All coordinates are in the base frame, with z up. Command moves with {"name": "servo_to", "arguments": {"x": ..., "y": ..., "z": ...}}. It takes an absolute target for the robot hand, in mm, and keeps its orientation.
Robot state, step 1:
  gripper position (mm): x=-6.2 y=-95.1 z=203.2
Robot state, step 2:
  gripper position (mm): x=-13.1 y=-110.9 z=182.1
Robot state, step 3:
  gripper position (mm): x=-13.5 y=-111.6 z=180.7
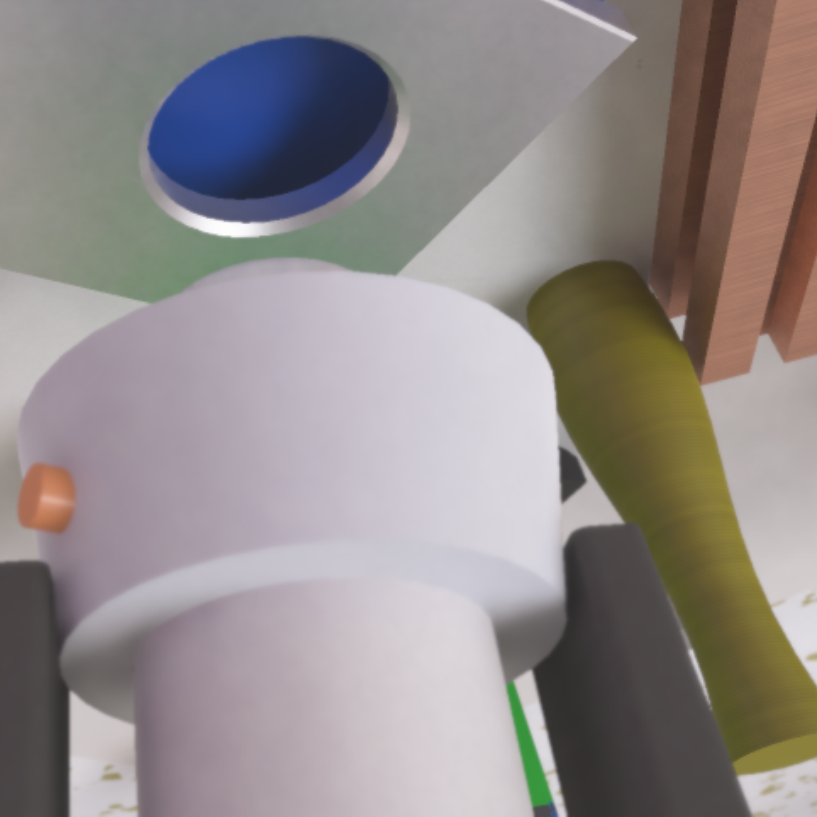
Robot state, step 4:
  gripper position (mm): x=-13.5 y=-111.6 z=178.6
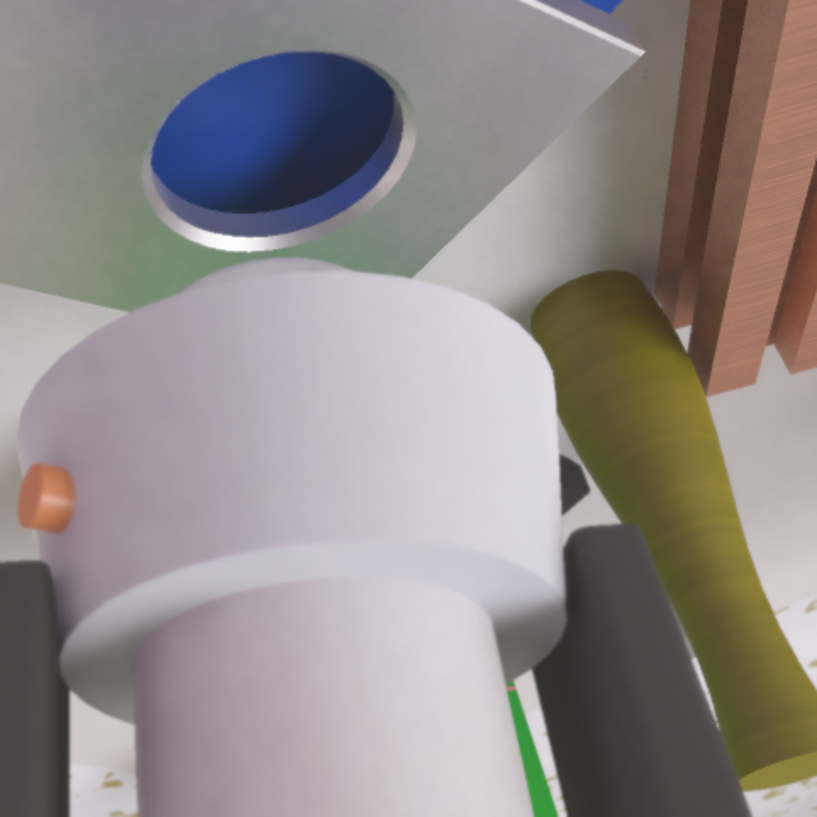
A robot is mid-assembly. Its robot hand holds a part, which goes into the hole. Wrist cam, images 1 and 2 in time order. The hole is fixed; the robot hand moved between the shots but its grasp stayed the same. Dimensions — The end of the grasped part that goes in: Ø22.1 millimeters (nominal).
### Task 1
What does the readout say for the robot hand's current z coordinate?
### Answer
178.6
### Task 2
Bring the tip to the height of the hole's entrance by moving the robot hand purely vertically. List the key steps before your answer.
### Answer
Now at x=-13.5 y=-111.6 z=178.6
Move by x=0.0 y=0.0 z=-17.9
x: -13.5 + 0.0 = -13.5
y: -111.6 + 0.0 = -111.6
z: 178.6 - 17.9 = 160.7
Answer: {"name": "servo_to", "arguments": {"x": -13.5, "y": -111.6, "z": 160.7}}
